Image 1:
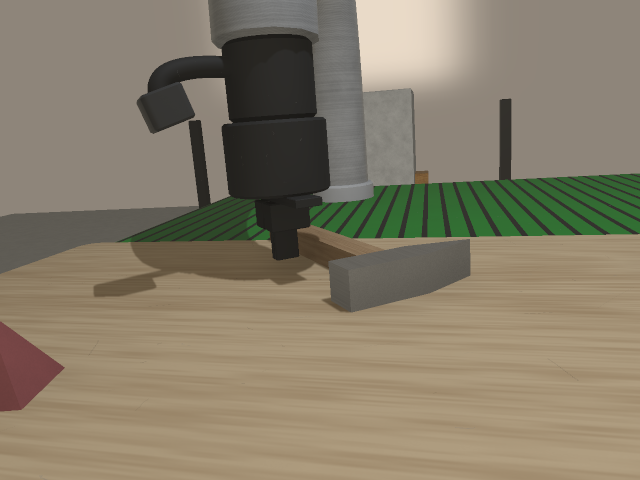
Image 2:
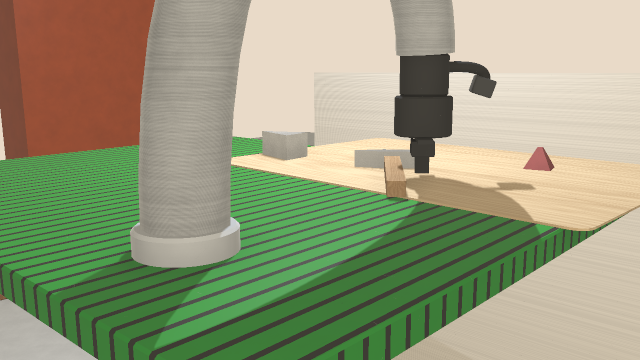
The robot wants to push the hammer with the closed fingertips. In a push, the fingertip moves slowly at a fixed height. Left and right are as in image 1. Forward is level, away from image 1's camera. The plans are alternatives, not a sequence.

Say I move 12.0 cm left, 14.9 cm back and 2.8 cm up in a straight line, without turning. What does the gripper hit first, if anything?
Nothing

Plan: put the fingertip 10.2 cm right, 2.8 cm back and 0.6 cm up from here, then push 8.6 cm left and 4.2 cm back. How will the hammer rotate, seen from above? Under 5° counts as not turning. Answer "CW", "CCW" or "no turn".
CCW

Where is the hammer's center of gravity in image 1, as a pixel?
[385, 269]

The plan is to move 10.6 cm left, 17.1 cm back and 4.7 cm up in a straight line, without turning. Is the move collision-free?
Yes

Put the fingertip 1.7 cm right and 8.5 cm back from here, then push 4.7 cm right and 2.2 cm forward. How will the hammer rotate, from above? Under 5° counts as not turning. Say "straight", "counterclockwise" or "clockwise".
straight

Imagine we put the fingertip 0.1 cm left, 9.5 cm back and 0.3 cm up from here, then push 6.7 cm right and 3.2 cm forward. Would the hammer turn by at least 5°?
No.

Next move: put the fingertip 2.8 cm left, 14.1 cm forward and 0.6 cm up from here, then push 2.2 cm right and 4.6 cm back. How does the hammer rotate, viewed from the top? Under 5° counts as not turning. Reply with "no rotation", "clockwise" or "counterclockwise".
no rotation
